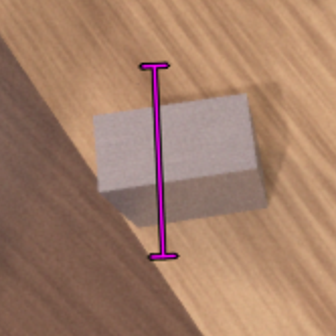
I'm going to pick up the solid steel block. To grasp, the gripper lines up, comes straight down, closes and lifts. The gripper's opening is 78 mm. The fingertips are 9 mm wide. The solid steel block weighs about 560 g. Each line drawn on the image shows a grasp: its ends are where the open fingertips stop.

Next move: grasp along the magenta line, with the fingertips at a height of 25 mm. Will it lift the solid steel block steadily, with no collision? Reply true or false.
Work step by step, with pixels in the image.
Open fingertips: [154, 66] and [163, 256]
Way in: clear.
The fingers overlap it by 21 mm from their tips.
Width at the pads: 28 mm
Once gripped, the pads press on it head-on.
Weight: about 560 g
Center of mass: [188, 165], 10 mm horizontally from the middle of where it's gripped
The pads can hold that.
Answer: true
